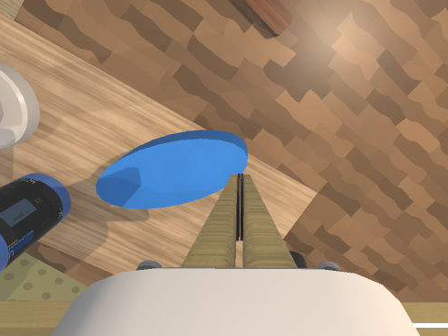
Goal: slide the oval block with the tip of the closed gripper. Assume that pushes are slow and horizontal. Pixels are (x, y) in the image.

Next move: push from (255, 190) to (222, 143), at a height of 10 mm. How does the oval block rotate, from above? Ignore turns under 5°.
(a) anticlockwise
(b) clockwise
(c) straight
a
